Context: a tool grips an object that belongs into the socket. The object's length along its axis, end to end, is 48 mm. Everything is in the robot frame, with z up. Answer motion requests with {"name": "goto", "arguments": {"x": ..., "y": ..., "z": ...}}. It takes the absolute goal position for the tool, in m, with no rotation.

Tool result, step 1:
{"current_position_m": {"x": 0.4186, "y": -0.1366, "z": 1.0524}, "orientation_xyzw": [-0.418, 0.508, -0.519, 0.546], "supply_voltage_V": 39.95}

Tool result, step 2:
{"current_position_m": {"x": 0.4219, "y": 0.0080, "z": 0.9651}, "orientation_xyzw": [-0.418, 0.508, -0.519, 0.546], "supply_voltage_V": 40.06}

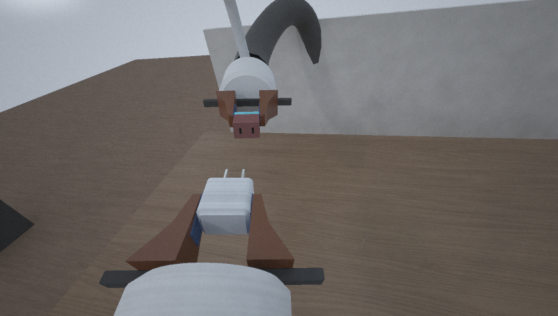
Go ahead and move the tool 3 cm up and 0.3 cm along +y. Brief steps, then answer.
Now at {"x": 0.4219, "y": 0.0080, "z": 0.9651}
Move by {"x": 0.0000, "y": 0.0030, "z": 0.0300}
x: 0.4219 + 0.0000 = 0.4219
y: 0.0080 + 0.0030 = 0.0110
z: 0.9651 + 0.0300 = 0.9951
Answer: {"name": "goto", "arguments": {"x": 0.4219, "y": 0.0110, "z": 0.9951}}
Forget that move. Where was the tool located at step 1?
{"x": 0.4186, "y": -0.1366, "z": 1.0524}
